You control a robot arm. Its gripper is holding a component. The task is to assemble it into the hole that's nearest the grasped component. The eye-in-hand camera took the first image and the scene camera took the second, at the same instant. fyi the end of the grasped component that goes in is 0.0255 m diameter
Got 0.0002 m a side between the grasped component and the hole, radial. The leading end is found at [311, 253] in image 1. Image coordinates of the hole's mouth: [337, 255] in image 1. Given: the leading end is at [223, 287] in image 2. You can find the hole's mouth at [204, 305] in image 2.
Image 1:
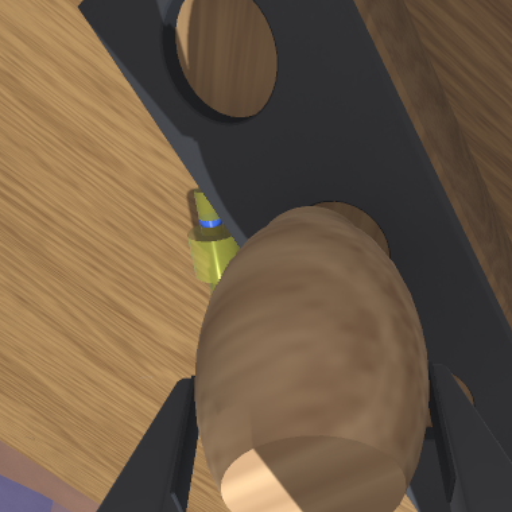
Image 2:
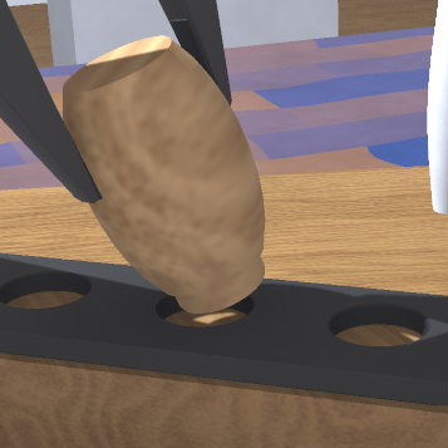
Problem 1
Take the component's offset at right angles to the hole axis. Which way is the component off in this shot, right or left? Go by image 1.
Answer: It's off to the left.
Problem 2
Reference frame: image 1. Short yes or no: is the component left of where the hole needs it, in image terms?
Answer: Yes
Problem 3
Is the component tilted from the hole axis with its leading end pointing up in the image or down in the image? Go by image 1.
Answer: up
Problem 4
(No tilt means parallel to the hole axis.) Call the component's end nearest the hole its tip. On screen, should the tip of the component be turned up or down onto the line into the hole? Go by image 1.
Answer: down
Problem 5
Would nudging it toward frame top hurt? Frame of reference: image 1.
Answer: Yes
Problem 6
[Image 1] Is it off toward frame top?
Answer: Yes
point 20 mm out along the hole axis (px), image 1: [310, 293]
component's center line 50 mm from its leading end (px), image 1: [313, 412]
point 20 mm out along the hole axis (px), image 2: [200, 236]
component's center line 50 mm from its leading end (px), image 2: [145, 124]
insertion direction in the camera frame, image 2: [0.03, 0.91, 0.42]
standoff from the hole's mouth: 4.4 mm
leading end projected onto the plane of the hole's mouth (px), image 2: [223, 302]
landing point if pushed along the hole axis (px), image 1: [317, 245]
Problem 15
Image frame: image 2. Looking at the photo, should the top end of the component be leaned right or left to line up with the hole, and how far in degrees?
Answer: Right, 20°
